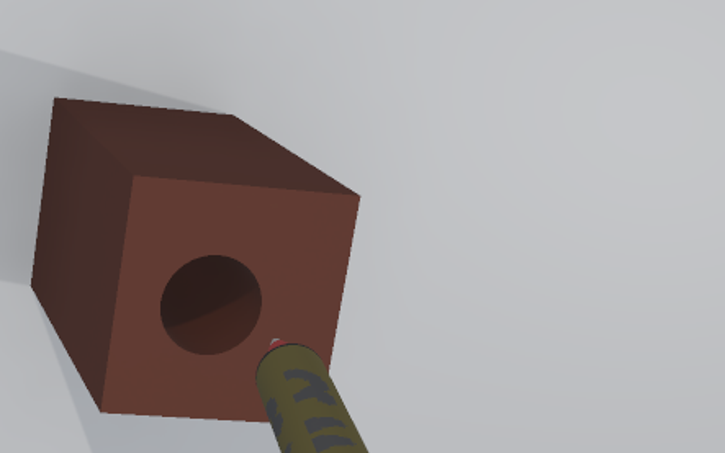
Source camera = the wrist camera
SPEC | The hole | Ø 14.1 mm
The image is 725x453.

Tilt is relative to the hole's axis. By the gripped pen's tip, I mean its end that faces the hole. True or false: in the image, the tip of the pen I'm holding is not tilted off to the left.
True

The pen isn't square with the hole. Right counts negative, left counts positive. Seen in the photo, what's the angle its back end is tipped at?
10°

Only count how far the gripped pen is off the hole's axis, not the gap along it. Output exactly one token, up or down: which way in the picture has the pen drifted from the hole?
up

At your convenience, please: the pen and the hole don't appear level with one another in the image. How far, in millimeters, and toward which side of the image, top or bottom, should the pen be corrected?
Toward the bottom, 5 mm

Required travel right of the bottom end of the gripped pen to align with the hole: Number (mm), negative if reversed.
1

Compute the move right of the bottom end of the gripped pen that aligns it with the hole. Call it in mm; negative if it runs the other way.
1
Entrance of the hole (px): (211,305)
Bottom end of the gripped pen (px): (275,341)
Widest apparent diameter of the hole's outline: 105 px
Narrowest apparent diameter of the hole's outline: 96 px
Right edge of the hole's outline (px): (261,303)
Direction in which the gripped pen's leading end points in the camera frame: [0.00, -0.29, 0.96]
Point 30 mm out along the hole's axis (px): (278,379)
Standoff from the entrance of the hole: 30 mm
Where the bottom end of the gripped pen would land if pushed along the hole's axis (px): (207,270)
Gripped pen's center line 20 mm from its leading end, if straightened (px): (333,401)
